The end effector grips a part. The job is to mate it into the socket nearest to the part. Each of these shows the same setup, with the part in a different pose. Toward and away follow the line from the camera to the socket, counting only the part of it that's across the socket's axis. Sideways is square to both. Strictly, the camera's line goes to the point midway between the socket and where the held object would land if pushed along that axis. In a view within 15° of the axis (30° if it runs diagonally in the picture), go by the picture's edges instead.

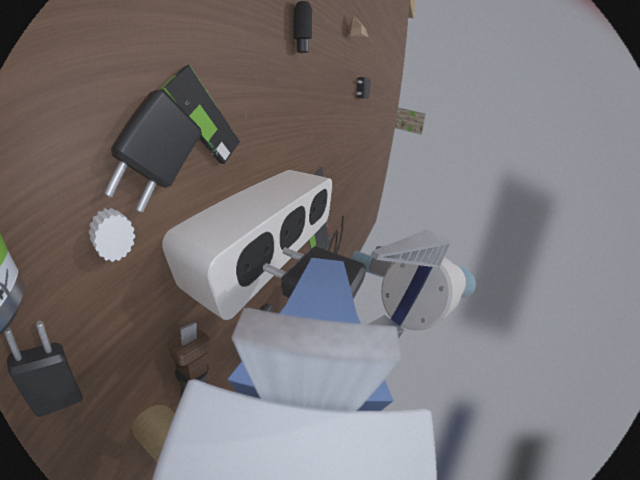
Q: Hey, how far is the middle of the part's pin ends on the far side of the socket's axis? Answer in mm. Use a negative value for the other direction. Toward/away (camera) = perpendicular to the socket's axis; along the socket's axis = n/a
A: 4.6

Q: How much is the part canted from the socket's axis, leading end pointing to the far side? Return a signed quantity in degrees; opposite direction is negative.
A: 2

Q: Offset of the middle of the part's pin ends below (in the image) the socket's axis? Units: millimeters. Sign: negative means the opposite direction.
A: -4.7

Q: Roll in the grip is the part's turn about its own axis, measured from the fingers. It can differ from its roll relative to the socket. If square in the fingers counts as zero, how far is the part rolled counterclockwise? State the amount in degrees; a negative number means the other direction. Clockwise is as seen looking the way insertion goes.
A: -1
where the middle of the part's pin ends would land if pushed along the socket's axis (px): (263, 253)
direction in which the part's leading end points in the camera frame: [-0.89, -0.31, 0.35]

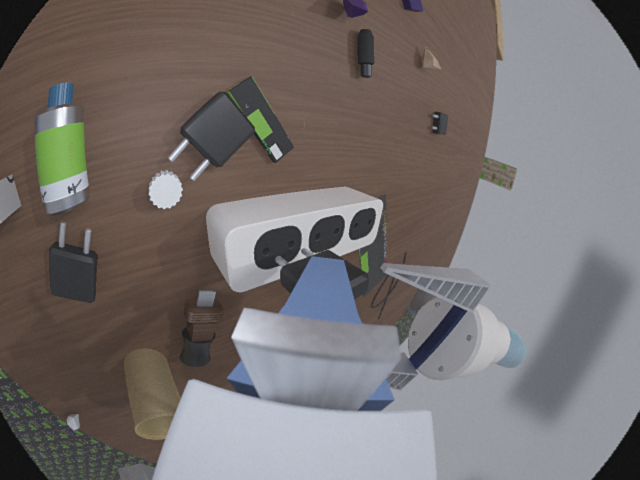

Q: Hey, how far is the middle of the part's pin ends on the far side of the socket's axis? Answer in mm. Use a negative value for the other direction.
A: 5.3

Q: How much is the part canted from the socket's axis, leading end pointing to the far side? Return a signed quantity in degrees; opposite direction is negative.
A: 4

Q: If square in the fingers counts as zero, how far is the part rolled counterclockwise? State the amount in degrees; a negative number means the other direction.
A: -3
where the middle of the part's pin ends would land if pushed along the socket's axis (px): (285, 249)
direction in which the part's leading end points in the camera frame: [-0.62, -0.37, 0.69]

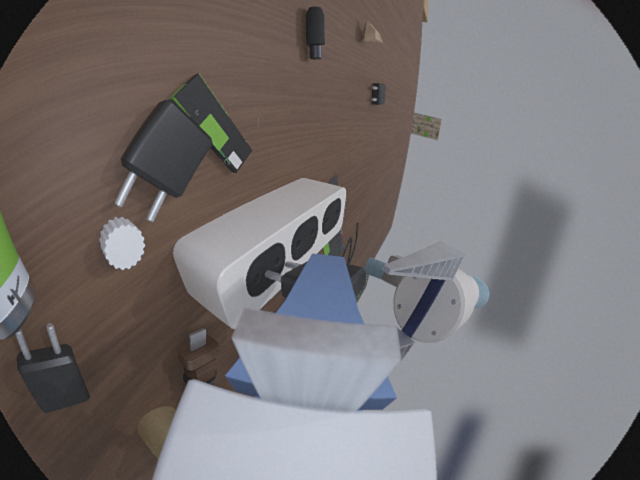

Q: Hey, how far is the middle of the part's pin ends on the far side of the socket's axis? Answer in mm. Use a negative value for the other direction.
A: 8.0

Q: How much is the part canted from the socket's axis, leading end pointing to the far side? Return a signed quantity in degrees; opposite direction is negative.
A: 8

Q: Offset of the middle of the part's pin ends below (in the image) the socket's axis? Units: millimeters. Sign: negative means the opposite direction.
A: -3.3

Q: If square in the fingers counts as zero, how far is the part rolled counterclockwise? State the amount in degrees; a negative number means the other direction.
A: -14
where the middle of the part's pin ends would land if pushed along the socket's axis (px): (276, 268)
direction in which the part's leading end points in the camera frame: [-0.87, -0.15, 0.47]
